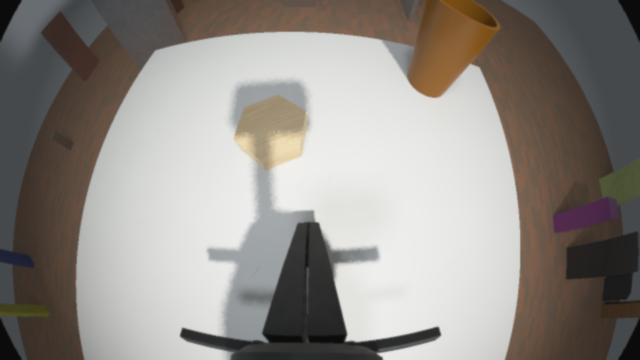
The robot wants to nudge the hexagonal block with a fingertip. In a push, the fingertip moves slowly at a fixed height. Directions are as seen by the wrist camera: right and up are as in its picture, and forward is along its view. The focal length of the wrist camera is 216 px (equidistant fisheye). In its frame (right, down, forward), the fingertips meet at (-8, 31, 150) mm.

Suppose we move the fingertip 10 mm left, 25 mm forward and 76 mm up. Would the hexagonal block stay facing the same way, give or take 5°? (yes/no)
no

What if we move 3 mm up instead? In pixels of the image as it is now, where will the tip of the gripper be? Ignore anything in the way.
(308, 220)
